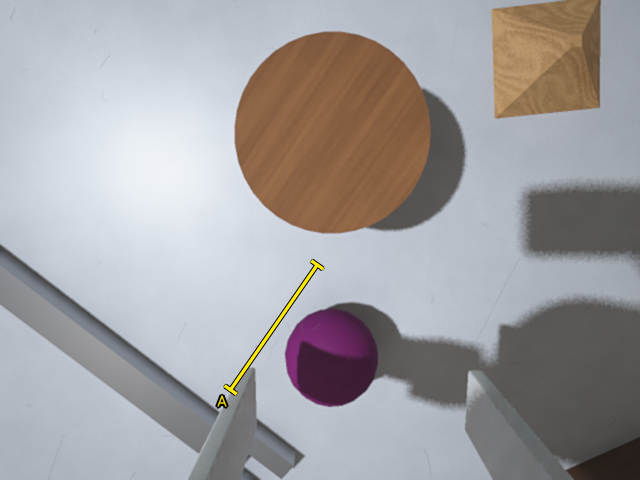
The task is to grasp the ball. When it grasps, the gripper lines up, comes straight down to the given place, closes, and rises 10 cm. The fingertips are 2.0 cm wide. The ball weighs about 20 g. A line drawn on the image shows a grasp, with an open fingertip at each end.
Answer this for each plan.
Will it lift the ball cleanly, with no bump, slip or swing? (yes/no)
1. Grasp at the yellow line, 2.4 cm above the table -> no
